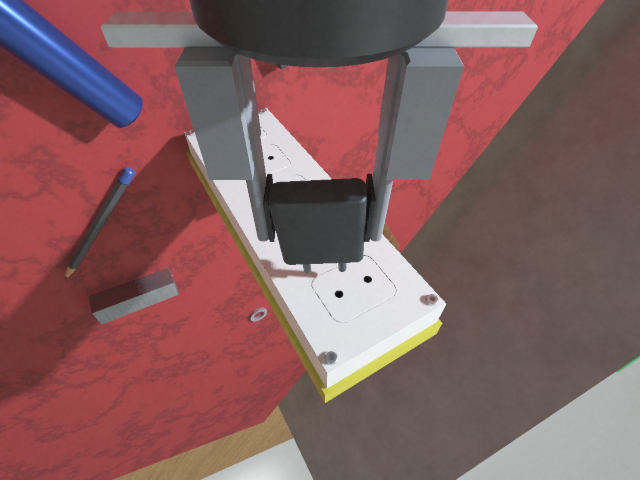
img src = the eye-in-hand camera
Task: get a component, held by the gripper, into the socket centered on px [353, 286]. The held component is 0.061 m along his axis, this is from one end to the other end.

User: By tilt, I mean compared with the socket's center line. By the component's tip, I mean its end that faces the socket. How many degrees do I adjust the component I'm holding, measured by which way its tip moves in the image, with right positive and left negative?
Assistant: -3.4°
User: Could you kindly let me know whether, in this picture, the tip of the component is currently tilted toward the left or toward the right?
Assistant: The tip is tilted toward the right.
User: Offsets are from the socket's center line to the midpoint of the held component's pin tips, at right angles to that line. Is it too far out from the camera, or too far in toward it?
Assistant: Too far out from the camera, 4.6 mm.
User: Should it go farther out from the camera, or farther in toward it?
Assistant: Farther in toward the camera, 4.6 mm.
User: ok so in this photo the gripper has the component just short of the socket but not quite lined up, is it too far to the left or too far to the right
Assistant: too far to the left
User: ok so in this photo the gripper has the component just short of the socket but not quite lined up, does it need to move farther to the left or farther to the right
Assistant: farther to the right
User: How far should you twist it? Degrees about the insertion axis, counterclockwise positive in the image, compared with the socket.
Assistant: +30.3
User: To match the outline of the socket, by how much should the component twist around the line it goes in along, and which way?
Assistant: Anticlockwise, 30.3°.
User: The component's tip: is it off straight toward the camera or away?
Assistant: Away, by 3.0°.
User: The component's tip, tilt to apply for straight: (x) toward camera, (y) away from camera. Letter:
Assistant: x
